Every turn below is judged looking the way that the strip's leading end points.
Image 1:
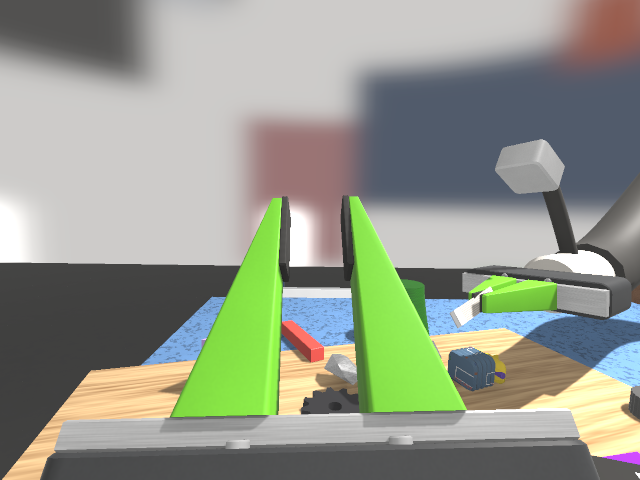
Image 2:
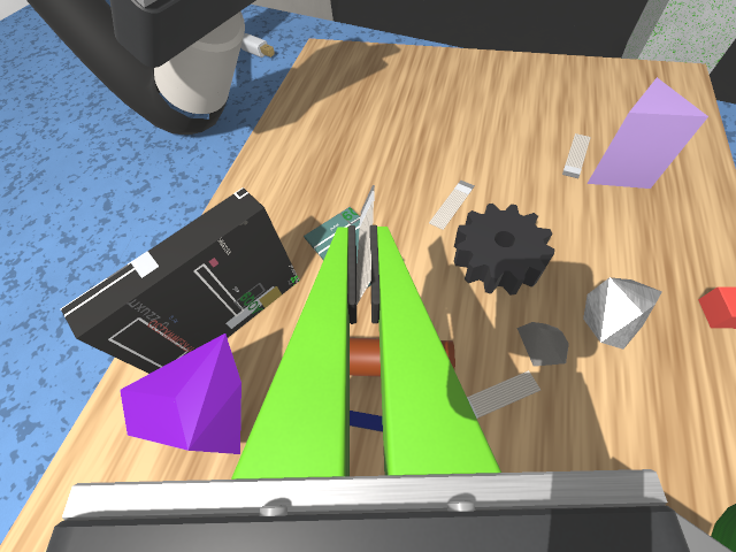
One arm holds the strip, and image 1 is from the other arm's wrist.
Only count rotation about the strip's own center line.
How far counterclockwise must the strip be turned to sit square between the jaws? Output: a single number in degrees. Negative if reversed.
22
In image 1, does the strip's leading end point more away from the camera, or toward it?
Toward
